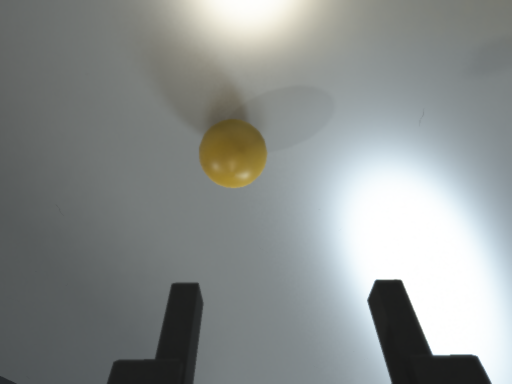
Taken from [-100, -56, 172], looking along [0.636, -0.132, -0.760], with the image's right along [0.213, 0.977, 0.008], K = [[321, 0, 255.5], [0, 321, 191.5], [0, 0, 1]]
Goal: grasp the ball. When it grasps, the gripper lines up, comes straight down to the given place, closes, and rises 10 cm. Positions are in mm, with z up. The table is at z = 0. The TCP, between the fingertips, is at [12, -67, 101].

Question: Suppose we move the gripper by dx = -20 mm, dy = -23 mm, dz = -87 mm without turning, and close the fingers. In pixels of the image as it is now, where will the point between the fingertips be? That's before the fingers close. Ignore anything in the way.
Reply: [227, 140]

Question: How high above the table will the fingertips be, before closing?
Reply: 14 mm

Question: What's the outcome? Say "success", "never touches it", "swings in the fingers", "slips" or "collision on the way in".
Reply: success
